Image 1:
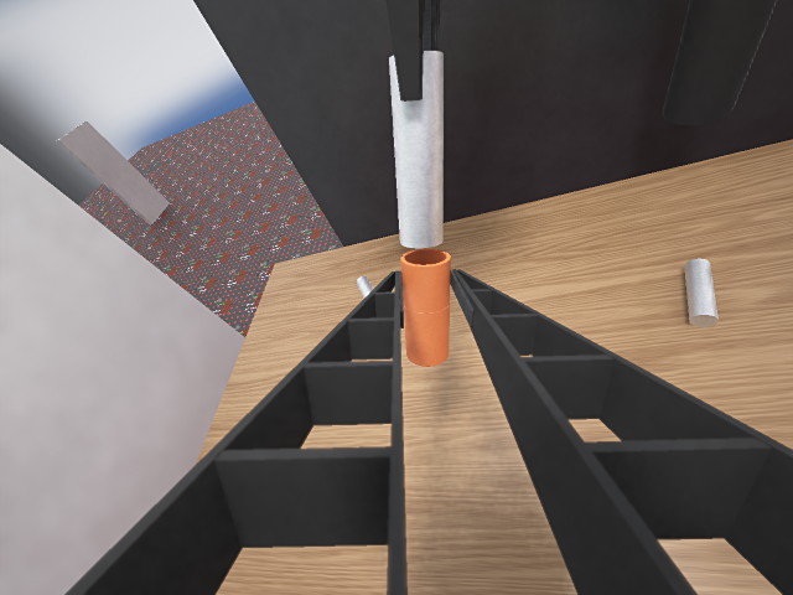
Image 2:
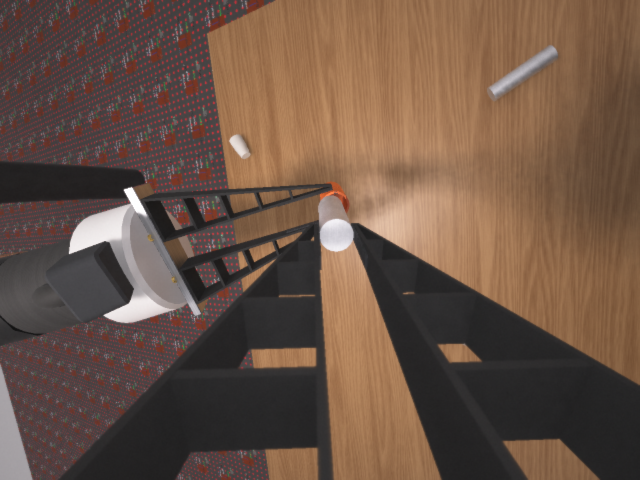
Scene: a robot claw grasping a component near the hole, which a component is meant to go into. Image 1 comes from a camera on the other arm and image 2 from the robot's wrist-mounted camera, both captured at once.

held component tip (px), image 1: (421, 241)
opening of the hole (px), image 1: (425, 257)
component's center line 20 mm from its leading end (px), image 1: (419, 187)
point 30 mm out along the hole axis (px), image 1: (423, 180)
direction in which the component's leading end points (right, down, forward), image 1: [0.06, 0.88, 0.47]
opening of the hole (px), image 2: (335, 205)
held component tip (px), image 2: (330, 207)
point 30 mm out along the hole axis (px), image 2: (339, 216)
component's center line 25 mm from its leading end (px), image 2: (332, 216)
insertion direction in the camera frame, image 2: [-0.02, -0.35, 0.94]
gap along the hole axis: 0.0081 m
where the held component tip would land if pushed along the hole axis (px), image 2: (329, 204)
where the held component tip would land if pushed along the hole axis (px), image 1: (421, 260)
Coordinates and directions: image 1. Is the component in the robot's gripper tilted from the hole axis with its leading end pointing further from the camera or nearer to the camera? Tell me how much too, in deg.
0.7° further
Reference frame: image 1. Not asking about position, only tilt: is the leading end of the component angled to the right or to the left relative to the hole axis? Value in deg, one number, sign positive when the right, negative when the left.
0.1
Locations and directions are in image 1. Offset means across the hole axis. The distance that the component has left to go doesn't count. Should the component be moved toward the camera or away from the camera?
away from the camera
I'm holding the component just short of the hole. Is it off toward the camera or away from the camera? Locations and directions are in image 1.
It's off toward the camera.
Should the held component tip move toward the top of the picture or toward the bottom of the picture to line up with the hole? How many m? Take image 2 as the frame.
0.0006 m down
